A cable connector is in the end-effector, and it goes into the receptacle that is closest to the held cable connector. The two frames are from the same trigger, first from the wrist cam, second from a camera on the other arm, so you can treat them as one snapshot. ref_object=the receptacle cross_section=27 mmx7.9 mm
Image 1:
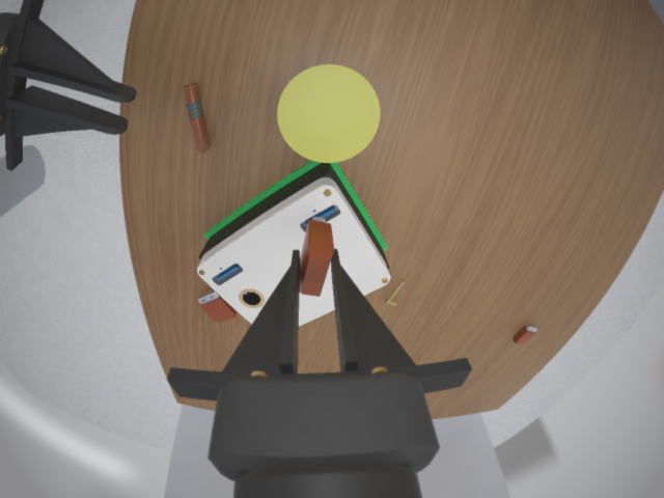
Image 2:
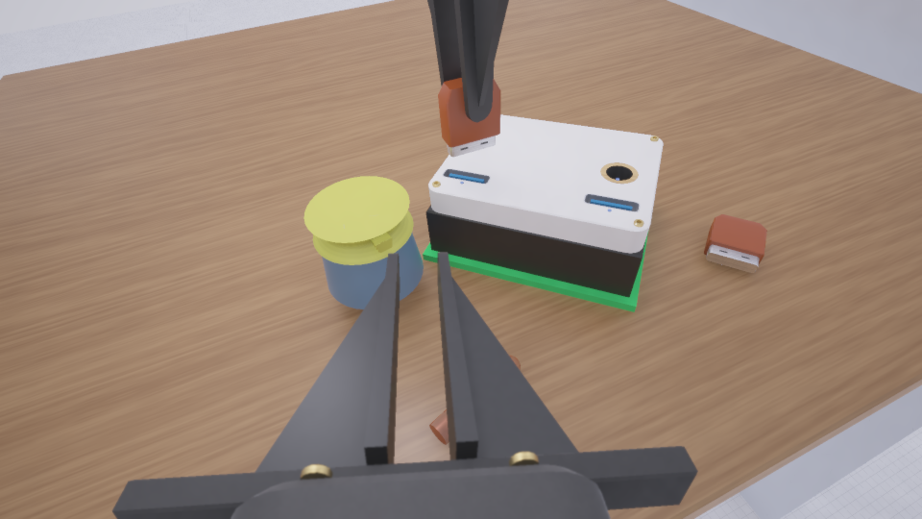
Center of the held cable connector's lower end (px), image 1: (314, 237)
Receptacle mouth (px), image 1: (320, 218)
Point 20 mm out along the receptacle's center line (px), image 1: (321, 234)
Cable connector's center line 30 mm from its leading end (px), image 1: (315, 268)
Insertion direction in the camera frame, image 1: [-0.09, -0.55, 0.83]
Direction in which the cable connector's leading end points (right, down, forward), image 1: [-0.09, -0.55, 0.83]
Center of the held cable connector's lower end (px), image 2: (471, 148)
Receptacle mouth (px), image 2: (466, 176)
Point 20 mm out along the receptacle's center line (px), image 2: (464, 145)
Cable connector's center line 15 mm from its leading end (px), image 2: (470, 122)
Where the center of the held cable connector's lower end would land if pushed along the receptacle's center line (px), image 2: (473, 177)
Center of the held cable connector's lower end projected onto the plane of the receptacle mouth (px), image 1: (314, 222)
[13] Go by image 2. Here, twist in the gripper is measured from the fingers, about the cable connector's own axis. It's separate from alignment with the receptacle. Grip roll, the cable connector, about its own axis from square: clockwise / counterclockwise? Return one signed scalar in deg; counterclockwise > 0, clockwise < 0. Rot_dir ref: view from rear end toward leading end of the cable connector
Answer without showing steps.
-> -13
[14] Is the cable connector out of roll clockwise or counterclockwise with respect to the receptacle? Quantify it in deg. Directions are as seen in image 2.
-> Counterclockwise, 44°
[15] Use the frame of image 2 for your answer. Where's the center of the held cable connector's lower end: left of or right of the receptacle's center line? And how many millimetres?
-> Right, 3.9 mm
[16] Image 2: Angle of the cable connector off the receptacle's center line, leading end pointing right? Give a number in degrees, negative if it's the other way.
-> 0
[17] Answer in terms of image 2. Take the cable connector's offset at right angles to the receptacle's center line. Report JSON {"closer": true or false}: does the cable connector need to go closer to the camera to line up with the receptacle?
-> {"closer": false}
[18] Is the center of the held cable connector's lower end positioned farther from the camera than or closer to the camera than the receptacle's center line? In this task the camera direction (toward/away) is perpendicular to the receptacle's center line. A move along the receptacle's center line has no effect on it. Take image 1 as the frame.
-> Farther
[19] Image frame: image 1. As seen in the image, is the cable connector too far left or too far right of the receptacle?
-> Too far left
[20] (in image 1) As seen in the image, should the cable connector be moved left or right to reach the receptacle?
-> Right
